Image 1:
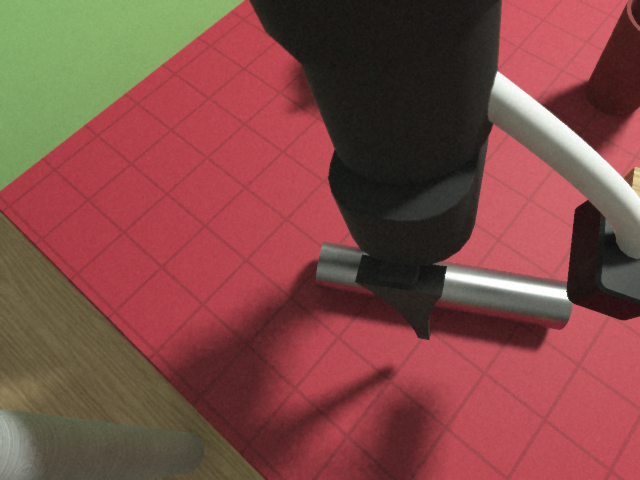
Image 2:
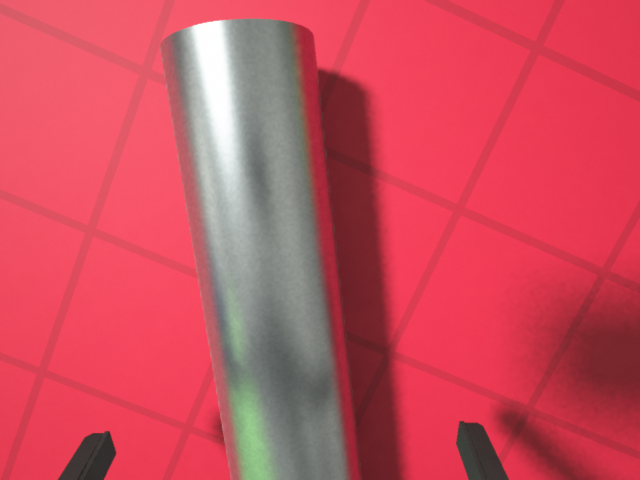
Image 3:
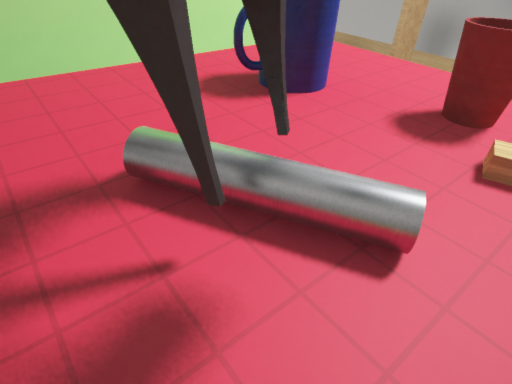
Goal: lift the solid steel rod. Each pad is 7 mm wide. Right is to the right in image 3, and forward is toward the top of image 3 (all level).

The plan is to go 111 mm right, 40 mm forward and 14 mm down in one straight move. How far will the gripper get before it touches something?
About 39 mm
